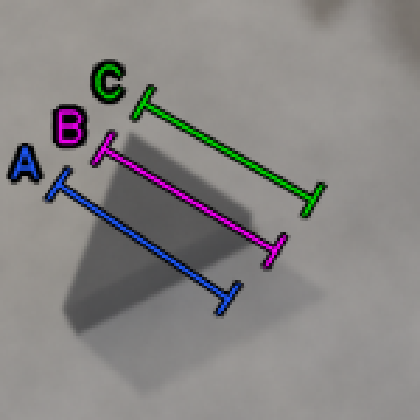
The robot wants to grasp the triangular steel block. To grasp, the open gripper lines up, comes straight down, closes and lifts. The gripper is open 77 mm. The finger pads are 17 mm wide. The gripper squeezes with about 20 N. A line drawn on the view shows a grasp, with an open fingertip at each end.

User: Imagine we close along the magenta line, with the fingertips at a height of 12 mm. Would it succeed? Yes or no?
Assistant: Yes
